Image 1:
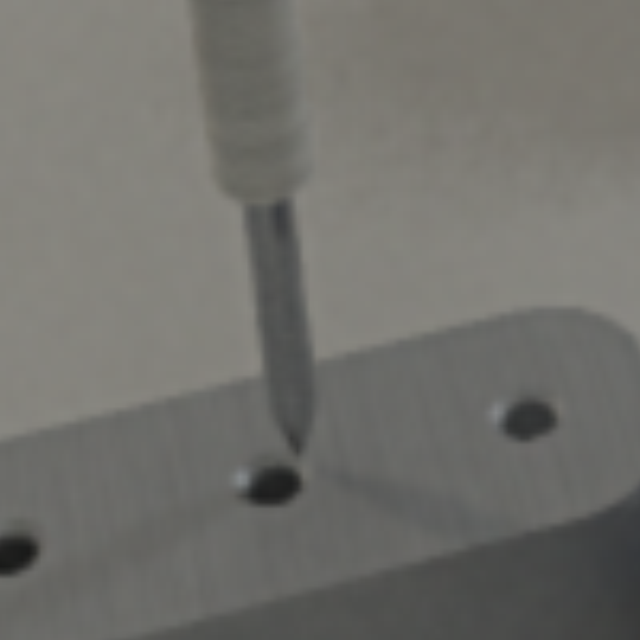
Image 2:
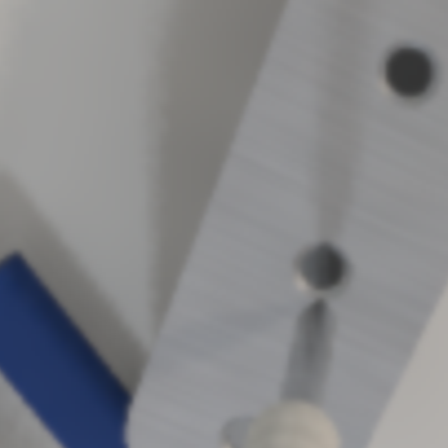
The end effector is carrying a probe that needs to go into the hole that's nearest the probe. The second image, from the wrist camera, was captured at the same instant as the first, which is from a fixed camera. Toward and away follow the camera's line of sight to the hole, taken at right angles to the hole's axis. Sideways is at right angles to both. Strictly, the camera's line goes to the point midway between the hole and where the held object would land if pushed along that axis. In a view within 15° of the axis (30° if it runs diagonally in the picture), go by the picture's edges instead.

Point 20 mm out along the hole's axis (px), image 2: [313, 328]
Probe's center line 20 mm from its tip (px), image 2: [308, 368]
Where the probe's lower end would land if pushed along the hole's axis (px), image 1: [301, 462]
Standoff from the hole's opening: 1 mm
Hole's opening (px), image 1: [272, 479]
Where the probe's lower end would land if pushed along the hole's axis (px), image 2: [322, 297]
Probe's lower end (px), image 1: [299, 454]
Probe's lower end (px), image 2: [321, 300]
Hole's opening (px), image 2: [322, 271]

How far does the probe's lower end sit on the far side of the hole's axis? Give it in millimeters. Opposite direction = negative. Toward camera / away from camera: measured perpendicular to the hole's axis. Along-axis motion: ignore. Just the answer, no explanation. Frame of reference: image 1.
1

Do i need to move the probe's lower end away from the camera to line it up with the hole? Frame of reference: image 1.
No

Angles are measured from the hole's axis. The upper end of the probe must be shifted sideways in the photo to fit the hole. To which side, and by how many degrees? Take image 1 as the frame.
Left, 3°

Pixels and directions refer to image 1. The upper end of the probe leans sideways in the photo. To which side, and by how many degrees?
Right, 3°
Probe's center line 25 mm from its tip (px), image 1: [276, 272]
